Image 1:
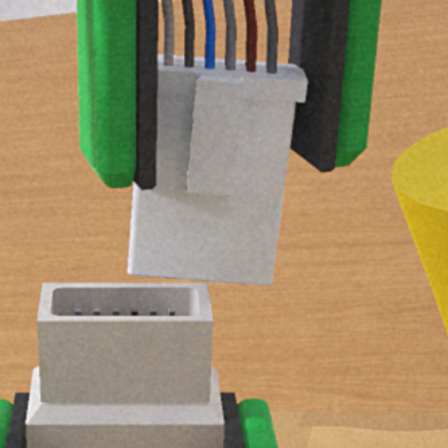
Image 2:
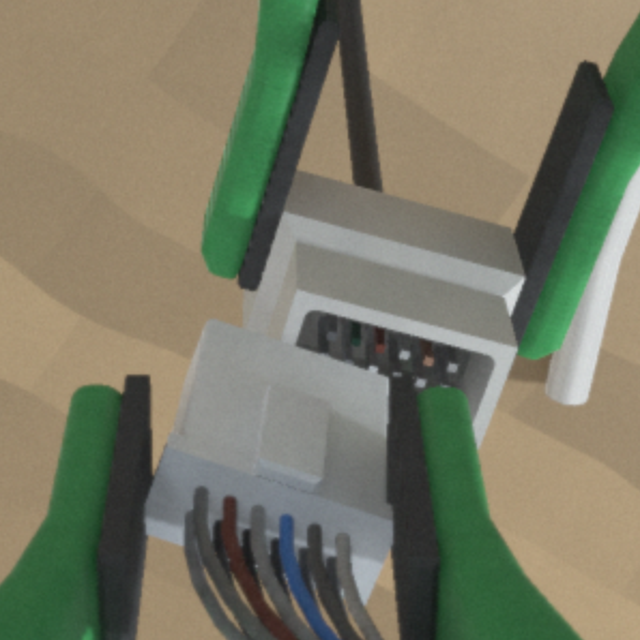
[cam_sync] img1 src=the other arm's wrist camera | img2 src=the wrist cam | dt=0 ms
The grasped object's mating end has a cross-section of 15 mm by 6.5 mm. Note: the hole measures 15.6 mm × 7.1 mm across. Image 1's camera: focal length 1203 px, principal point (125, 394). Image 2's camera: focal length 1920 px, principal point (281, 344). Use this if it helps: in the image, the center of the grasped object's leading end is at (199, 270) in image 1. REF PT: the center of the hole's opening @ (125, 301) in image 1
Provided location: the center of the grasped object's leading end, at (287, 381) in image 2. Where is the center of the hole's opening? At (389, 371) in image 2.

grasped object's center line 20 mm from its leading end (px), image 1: (218, 80)
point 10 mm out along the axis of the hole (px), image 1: (125, 211)
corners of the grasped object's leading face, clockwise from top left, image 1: (130, 253), (268, 264), (272, 287), (127, 276)
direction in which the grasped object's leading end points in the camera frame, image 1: [-0.06, 0.88, 0.47]
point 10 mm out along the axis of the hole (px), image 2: (396, 432)
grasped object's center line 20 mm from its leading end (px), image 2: (268, 516)
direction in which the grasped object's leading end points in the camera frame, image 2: [0.07, -0.44, 0.89]
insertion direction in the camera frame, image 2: [0.00, -0.44, 0.90]
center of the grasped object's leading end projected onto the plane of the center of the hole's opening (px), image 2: (287, 365)
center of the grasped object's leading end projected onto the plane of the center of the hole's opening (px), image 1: (198, 294)
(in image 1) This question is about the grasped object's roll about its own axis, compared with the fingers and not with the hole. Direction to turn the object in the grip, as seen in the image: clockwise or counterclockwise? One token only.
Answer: counterclockwise
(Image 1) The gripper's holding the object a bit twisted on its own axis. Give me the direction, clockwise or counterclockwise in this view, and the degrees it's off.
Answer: Clockwise, 19°
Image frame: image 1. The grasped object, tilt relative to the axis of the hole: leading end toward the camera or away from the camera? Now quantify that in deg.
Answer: toward, 2 deg
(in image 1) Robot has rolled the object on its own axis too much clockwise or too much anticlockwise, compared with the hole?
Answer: clockwise
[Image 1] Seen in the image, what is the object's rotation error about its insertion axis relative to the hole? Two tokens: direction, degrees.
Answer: clockwise 3
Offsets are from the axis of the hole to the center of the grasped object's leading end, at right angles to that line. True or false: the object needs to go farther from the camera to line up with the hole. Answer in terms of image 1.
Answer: False
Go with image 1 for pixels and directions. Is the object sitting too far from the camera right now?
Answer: Yes
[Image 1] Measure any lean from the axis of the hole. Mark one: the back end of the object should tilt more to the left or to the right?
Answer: left
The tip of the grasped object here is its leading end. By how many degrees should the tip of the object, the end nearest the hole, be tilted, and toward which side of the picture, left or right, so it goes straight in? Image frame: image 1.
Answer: 4° to the right
